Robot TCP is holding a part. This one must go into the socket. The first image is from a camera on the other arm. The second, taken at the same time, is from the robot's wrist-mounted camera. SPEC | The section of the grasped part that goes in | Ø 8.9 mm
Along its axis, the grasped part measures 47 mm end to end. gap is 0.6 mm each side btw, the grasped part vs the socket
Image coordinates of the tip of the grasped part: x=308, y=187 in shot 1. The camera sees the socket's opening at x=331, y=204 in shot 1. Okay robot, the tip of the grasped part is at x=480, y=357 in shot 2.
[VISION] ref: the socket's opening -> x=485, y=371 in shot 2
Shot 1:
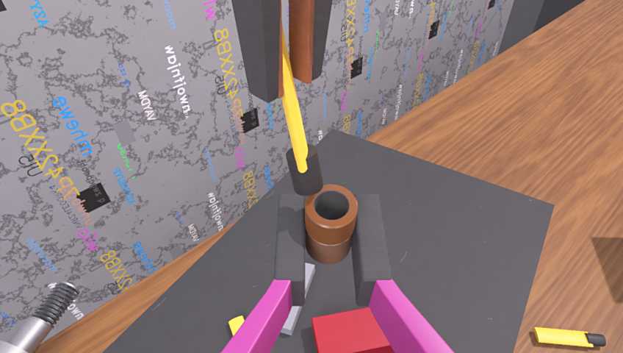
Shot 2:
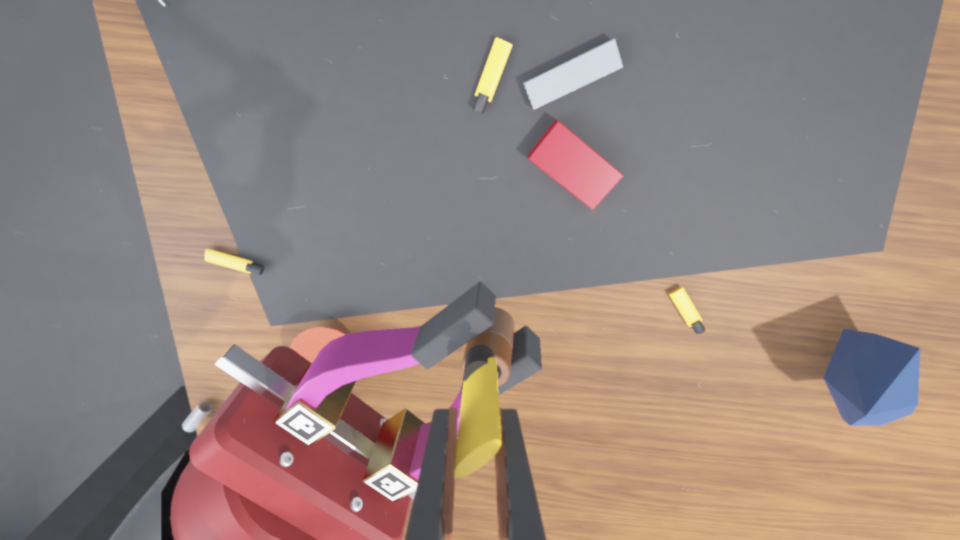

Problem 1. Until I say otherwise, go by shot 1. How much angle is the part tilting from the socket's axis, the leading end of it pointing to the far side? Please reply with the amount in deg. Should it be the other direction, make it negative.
-18
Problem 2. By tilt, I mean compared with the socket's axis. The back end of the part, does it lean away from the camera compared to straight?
Yes
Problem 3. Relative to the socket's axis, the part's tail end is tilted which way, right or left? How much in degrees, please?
11° left
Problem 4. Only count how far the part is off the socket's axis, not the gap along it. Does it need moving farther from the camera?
No.
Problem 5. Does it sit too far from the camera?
Yes.
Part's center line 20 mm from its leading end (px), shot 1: x=295, y=126
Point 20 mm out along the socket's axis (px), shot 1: x=335, y=160
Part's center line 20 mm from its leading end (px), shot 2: x=479, y=390
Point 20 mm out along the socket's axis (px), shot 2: x=476, y=424
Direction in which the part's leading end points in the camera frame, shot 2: [0.02, -0.21, 0.98]
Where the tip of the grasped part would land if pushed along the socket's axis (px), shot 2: x=481, y=352
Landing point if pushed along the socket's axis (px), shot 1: x=308, y=192
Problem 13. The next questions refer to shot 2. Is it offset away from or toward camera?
Toward
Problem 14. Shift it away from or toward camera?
Away
